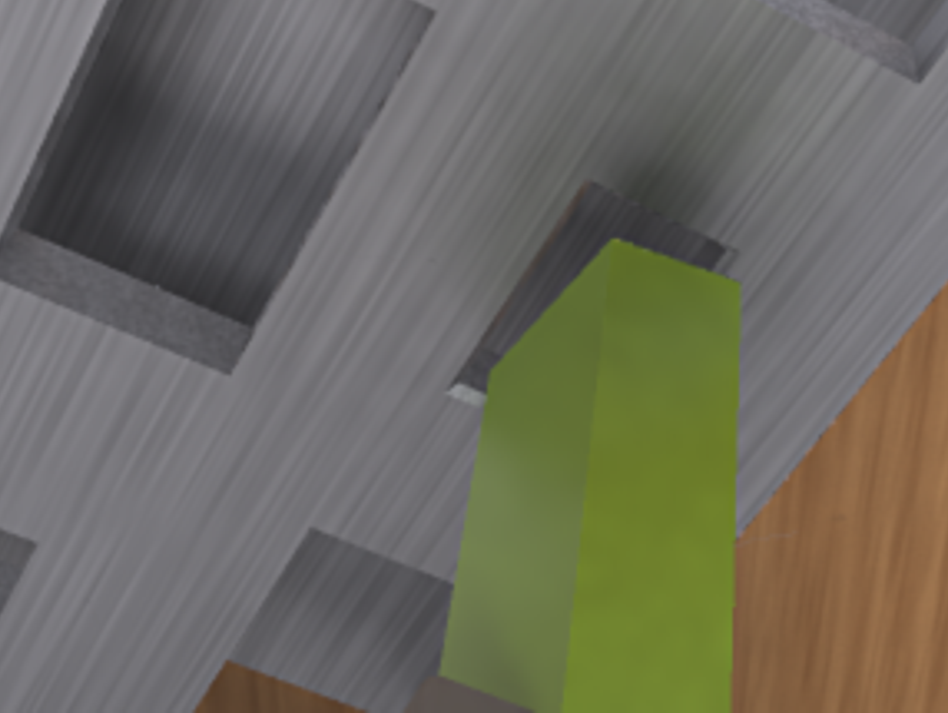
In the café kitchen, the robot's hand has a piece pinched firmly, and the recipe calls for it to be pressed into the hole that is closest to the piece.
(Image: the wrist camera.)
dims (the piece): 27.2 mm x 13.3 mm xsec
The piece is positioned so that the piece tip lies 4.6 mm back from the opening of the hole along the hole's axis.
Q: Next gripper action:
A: Swing the piece's rear end 18° towards the camera, pivoting on its leading end. Move the piece 2 mm left and 4 mm away from the camera. Then guide it straight in.
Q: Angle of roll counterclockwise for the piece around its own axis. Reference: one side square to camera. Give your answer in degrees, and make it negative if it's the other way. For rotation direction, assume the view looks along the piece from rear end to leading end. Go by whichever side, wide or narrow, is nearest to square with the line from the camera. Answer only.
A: -24
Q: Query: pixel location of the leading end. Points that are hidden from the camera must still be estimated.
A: (610, 323)
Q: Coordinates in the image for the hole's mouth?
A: (589, 324)
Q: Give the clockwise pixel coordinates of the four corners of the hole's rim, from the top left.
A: (590, 190), (727, 255), (588, 446), (457, 390)
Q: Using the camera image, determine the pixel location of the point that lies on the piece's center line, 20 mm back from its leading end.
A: (589, 531)
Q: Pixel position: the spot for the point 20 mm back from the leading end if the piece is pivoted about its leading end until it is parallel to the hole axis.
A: (590, 487)
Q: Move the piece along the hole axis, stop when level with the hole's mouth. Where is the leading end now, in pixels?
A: (614, 292)
